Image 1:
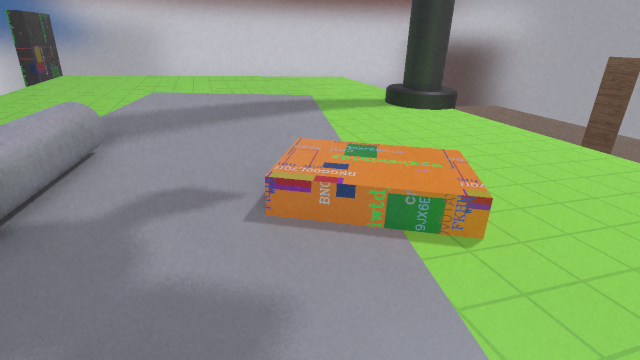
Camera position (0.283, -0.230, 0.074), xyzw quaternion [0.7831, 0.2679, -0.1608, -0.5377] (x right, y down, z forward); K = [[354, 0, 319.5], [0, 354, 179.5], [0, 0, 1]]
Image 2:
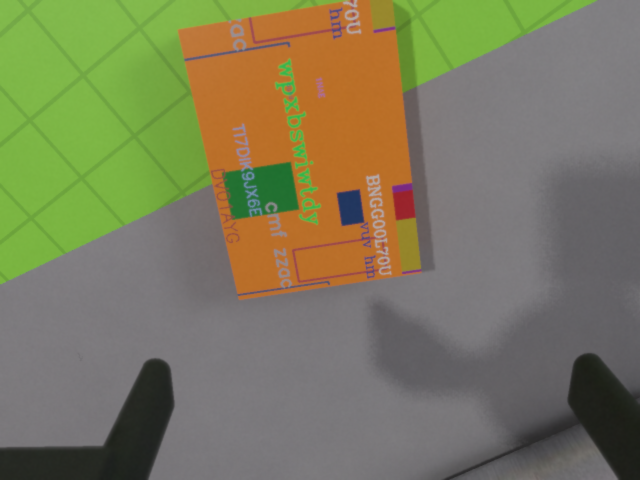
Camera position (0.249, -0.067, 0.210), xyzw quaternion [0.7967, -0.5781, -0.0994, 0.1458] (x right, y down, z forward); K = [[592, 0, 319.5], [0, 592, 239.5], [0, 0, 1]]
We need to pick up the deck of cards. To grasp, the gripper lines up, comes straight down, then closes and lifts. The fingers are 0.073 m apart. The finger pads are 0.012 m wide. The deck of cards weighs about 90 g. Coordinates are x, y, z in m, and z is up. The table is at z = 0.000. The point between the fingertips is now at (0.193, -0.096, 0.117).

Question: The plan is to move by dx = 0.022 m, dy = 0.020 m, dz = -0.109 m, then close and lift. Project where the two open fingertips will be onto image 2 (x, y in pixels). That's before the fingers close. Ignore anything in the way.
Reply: (200, 132) and (414, 130)

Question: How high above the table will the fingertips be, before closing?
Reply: 0.008 m

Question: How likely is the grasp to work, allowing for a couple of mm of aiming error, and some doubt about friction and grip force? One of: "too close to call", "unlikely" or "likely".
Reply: likely
